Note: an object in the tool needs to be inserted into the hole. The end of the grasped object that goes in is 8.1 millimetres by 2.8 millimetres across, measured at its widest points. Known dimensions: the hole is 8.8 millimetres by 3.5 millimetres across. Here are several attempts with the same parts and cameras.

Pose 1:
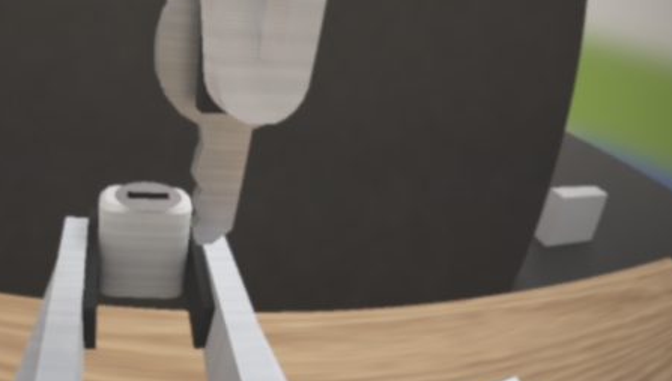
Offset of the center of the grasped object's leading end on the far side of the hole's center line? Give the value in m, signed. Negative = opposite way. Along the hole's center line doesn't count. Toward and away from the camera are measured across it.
-0.0225

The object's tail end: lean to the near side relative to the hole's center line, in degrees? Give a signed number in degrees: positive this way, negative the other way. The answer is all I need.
2

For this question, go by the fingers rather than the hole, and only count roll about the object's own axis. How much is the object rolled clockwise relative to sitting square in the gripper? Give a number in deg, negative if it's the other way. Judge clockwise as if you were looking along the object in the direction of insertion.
7

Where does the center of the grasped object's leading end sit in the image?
(202, 240)

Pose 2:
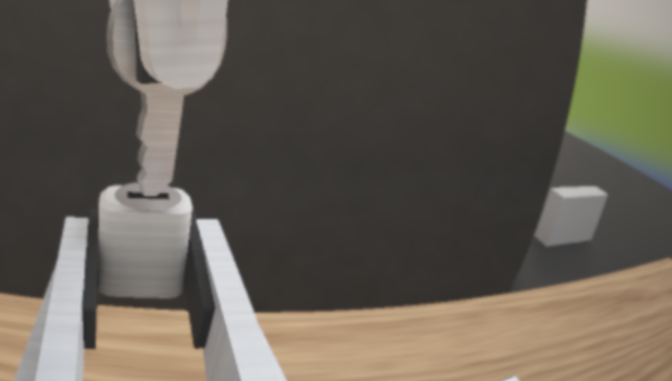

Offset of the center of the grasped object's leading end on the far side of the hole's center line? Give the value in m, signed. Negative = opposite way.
-0.0049

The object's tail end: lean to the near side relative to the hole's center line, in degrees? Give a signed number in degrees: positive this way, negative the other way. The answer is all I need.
-3

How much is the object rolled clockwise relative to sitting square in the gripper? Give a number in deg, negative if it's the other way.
0

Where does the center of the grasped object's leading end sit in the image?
(148, 193)

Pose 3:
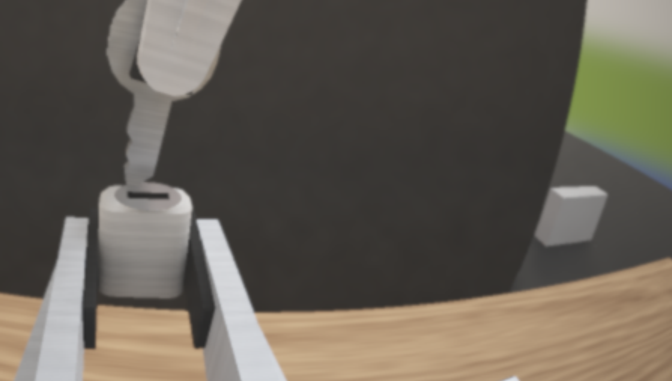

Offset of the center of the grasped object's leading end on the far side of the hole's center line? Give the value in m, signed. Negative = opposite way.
0.0059

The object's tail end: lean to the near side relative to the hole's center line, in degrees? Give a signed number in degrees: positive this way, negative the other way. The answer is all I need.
1

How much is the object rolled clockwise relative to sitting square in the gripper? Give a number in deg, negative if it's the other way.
2

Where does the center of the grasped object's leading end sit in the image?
(131, 182)

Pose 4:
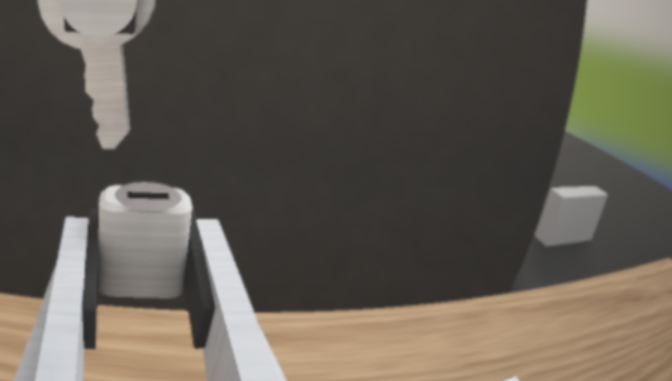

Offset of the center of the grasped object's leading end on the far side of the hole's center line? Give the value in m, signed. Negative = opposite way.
0.0001

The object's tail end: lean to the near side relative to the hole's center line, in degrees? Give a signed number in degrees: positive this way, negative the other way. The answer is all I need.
-1

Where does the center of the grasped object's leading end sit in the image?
(110, 145)

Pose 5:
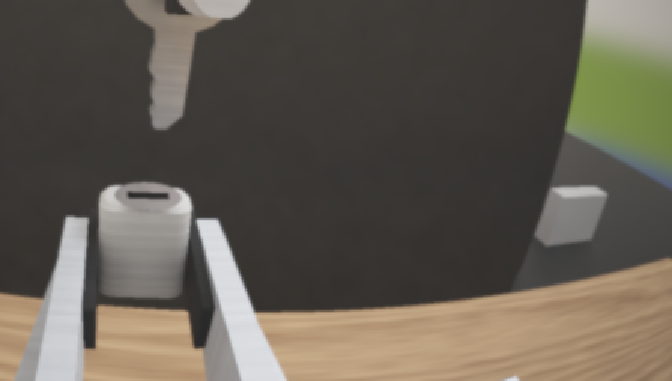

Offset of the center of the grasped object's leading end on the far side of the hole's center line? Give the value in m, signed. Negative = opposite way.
0.0008

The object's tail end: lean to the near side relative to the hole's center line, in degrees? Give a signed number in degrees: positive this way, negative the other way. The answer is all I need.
8

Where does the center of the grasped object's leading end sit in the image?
(159, 125)

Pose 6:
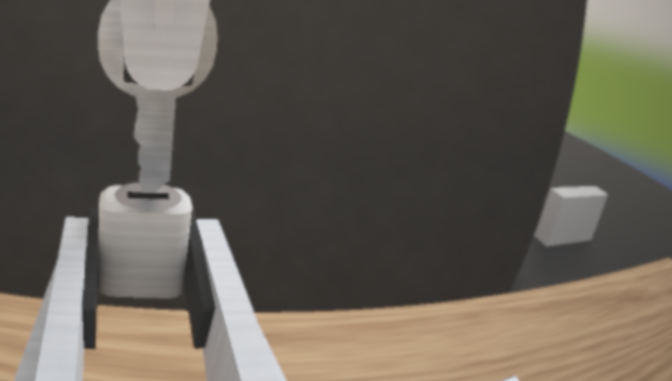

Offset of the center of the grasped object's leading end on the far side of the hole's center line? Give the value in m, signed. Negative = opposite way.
0.0000

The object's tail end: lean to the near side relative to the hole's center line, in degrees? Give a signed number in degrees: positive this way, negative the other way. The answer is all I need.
0

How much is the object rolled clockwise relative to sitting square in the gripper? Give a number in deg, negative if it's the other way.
0

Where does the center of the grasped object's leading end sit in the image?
(148, 189)

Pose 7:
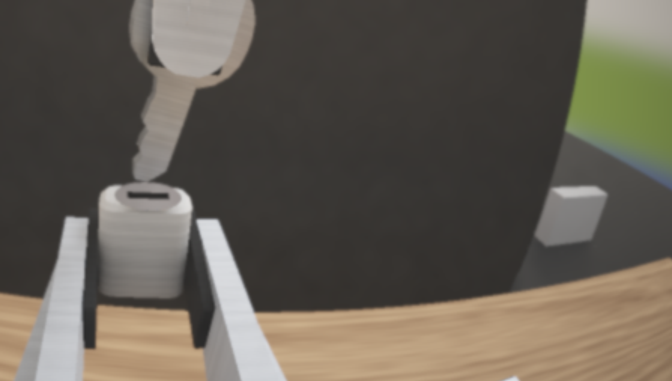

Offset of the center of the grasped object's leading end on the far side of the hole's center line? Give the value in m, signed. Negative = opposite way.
-0.0047

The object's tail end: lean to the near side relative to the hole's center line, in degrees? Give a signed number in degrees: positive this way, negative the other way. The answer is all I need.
-1

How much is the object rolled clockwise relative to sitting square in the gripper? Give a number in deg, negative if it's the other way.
-10

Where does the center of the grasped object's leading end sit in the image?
(140, 177)

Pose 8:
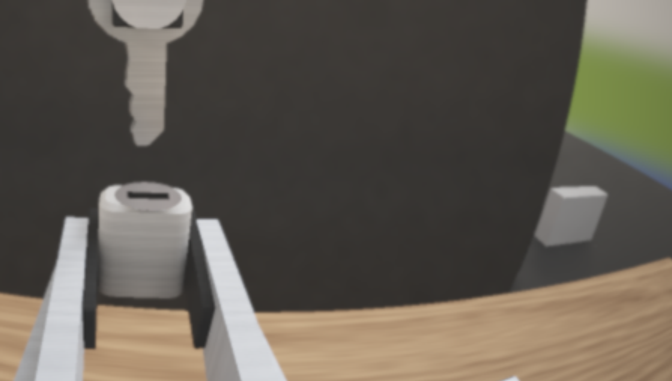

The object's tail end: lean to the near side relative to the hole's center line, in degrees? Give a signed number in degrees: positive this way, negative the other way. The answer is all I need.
-3

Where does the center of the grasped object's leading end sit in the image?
(141, 143)
